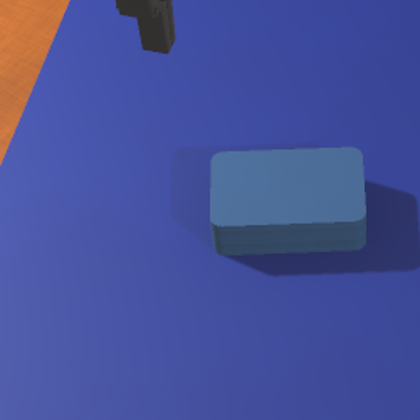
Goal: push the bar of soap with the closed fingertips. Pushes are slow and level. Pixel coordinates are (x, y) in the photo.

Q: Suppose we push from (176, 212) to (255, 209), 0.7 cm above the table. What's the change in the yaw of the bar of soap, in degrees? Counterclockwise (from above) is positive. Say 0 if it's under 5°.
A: 0
